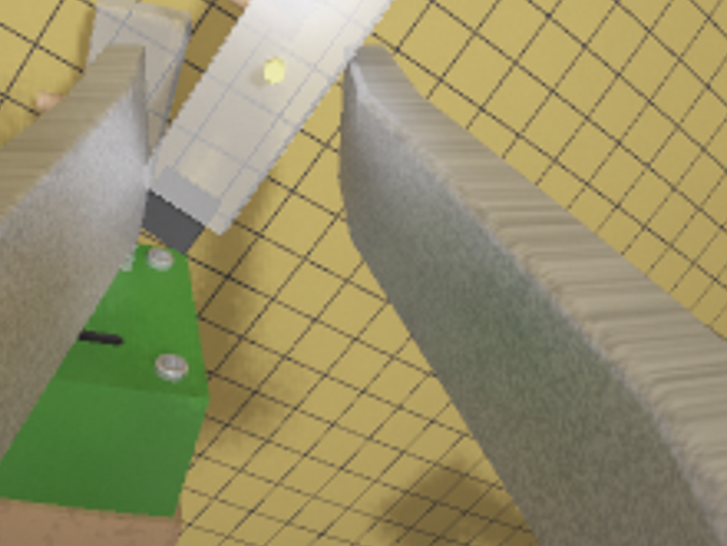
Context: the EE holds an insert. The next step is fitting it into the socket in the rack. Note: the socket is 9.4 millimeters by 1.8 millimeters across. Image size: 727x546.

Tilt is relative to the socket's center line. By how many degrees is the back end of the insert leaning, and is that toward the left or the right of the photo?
20°, toward the right.
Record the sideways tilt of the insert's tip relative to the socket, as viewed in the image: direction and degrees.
Left, 20°
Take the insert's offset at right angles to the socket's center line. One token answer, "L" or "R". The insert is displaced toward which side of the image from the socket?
R
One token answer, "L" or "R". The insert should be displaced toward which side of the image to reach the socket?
L
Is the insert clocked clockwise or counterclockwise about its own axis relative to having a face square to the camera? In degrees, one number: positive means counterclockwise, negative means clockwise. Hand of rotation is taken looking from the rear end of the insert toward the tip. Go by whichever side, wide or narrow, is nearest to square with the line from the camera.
+3
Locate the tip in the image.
(158, 236)
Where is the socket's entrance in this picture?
(90, 336)
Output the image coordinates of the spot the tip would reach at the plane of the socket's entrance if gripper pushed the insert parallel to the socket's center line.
(128, 364)
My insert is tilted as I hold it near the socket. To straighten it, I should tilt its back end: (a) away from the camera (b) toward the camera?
b
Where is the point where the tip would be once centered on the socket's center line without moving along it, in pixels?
(116, 210)
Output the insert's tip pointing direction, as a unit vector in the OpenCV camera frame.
[-0.56, 0.81, 0.19]
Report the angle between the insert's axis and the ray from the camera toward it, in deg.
69°
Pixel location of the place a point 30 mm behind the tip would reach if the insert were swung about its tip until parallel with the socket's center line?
(208, 28)
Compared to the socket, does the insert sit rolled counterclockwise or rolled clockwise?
Clockwise
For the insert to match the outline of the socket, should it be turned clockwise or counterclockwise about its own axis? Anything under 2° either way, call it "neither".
Counterclockwise
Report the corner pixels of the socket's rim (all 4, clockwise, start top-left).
(61, 328), (120, 337), (120, 344), (61, 335)
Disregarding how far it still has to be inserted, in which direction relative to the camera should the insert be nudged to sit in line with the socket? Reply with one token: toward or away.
away
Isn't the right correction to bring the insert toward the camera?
No
